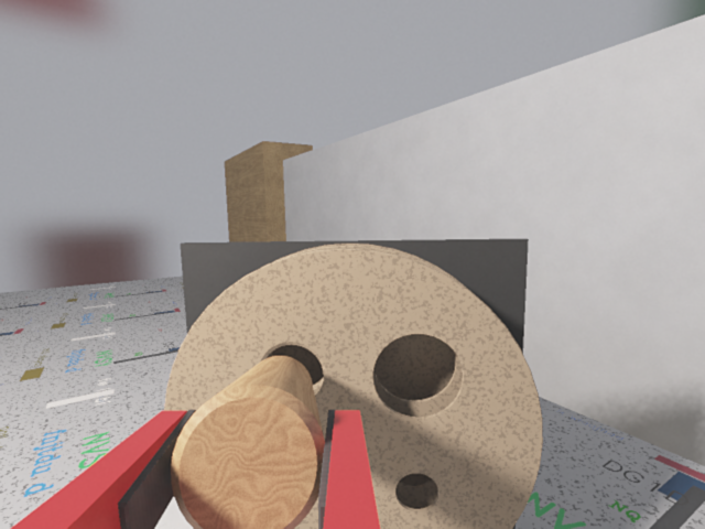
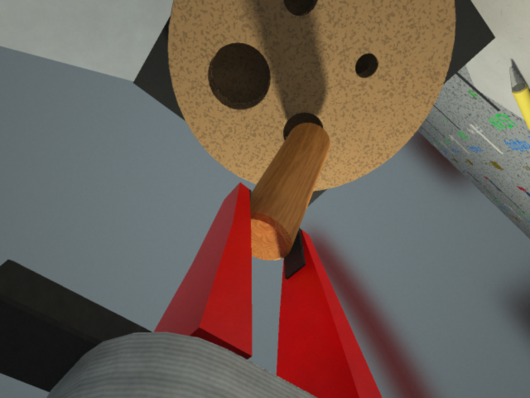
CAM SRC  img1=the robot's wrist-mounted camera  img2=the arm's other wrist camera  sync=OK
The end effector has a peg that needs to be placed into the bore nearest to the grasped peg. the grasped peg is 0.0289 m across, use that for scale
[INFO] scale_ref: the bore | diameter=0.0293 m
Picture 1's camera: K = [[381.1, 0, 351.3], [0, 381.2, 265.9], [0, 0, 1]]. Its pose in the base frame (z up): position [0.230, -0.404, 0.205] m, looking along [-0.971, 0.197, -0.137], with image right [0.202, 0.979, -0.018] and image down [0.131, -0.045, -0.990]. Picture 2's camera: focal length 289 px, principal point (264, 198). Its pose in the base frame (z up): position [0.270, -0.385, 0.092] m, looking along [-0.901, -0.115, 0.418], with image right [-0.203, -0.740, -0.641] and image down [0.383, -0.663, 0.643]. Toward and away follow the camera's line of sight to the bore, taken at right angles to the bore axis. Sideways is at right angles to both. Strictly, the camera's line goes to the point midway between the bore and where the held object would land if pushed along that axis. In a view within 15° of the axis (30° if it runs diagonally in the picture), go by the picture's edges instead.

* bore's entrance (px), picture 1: (292, 375)
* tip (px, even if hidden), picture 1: (279, 389)
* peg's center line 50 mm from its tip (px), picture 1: (269, 413)
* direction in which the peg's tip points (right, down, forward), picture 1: [-0.13, 0.17, 0.98]
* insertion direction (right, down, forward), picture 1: [0.07, -0.14, 0.99]
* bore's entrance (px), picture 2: (303, 133)
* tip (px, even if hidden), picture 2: (309, 141)
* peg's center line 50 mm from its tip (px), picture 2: (289, 181)
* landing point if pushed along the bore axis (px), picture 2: (307, 134)
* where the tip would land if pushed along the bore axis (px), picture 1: (286, 377)
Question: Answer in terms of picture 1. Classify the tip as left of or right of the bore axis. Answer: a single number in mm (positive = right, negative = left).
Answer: -2.1
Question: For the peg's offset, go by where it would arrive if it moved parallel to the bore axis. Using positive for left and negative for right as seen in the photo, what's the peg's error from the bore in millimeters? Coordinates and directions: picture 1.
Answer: +2.1 mm
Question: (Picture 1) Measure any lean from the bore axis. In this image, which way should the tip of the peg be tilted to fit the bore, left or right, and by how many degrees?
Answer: Right, 1.6 degrees
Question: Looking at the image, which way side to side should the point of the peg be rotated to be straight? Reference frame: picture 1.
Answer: Right
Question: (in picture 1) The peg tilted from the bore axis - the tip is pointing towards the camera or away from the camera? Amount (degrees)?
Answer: away, 21.0°
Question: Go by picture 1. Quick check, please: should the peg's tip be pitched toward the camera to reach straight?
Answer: Yes
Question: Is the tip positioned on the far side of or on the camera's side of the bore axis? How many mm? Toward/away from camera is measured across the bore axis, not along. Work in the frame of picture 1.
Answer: far side, 2.2 mm
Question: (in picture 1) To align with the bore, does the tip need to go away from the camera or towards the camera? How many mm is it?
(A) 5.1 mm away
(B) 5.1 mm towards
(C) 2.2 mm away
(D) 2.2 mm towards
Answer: D
